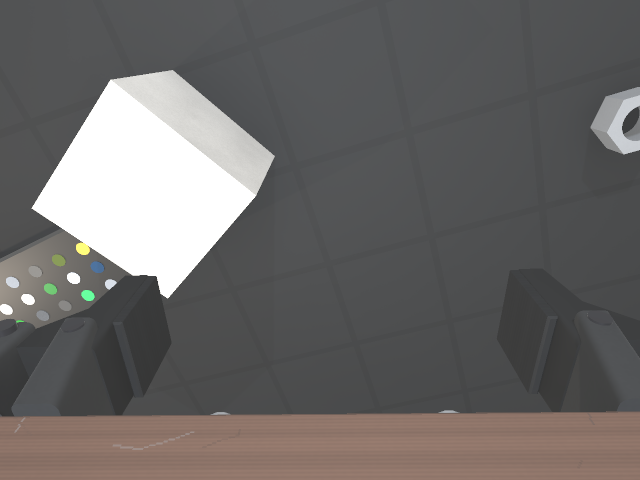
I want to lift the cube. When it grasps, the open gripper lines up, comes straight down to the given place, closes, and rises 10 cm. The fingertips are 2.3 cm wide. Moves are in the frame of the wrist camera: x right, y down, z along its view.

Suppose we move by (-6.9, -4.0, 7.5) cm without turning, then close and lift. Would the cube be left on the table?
No.

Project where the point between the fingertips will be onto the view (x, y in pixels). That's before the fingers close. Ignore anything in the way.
(177, 194)

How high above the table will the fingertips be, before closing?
2.8 cm

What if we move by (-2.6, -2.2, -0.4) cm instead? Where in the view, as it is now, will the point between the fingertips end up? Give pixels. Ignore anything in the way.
(238, 230)

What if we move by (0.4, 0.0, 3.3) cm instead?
(339, 292)

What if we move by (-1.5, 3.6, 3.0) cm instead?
(287, 396)

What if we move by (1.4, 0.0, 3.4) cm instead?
(367, 292)
